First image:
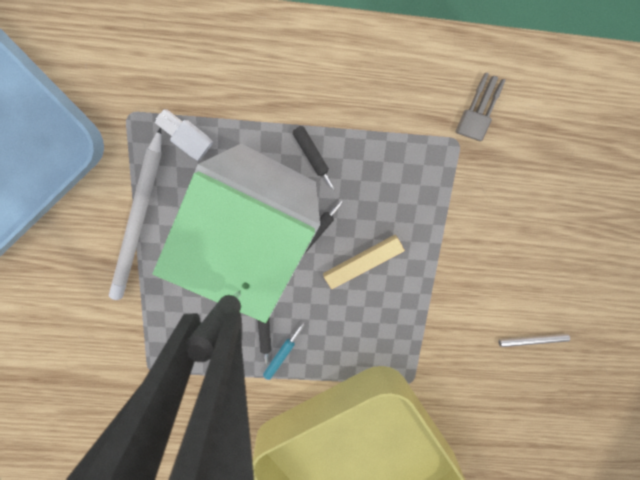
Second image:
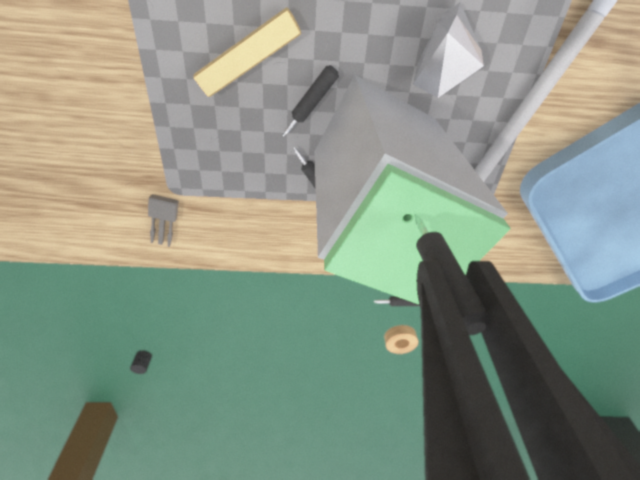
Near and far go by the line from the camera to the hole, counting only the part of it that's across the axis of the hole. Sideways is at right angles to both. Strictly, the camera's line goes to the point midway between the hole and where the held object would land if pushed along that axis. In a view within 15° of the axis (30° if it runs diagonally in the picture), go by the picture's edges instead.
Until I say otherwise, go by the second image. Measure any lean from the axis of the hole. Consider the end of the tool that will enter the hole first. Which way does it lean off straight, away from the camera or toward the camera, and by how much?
Toward the camera, 6°
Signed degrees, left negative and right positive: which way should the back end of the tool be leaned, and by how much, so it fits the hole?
-4°
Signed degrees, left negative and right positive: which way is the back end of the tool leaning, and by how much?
+4°
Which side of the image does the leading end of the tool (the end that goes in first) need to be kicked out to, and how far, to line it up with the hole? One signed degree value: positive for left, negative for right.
-4°
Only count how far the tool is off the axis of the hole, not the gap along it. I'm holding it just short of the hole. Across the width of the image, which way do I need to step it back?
To the left.
